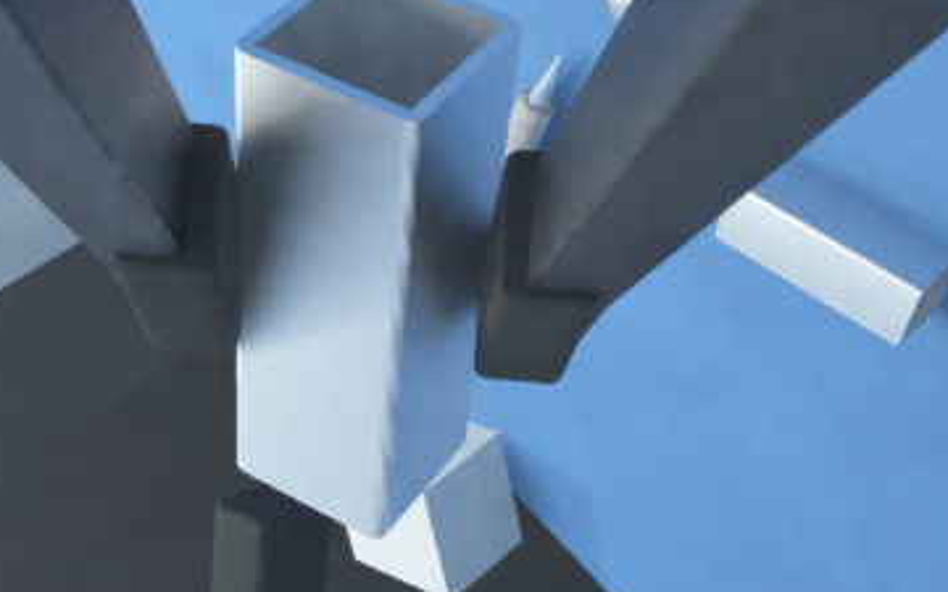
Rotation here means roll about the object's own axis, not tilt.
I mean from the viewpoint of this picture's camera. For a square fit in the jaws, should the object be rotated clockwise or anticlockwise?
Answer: anticlockwise
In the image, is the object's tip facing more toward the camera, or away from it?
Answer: away
